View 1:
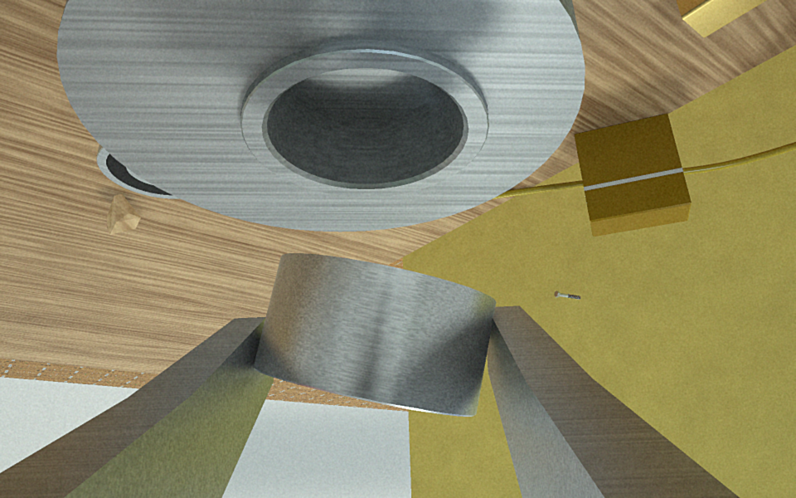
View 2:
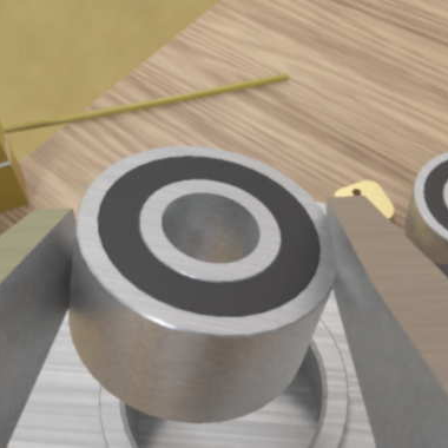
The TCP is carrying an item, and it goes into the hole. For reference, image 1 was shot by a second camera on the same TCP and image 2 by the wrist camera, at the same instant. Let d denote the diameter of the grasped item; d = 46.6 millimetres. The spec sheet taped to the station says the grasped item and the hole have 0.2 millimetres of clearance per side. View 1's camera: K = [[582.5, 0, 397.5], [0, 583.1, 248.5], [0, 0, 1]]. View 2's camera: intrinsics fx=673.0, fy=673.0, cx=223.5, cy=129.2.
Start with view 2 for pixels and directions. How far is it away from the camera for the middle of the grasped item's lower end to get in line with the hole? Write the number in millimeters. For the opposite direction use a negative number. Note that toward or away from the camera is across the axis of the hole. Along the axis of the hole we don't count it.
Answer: -0.8

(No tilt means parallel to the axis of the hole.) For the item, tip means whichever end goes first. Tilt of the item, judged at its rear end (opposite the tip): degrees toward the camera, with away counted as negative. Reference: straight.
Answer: -11°

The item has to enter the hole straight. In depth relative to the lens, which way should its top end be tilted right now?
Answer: Toward the lens

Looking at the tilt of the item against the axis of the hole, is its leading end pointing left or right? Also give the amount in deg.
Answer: left, 16°

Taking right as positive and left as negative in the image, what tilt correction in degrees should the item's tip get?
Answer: 16°

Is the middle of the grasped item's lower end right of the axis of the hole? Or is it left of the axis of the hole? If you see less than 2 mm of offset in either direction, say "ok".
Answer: left

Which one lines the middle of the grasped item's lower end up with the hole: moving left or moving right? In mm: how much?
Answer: right, 4.3 mm
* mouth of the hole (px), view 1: x=366, y=138
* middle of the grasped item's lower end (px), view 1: x=388, y=281
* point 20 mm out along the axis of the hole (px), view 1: x=367, y=212
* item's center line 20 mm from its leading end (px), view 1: x=368, y=374
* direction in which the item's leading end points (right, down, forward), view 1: [0.20, -0.96, 0.17]
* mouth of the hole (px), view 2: x=222, y=384
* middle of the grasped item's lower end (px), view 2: x=190, y=311
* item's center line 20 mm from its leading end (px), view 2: x=207, y=239
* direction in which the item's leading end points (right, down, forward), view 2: [-0.19, 0.80, 0.57]
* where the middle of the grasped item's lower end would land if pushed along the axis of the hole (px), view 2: x=204, y=384
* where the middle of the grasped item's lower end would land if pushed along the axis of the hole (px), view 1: x=384, y=137
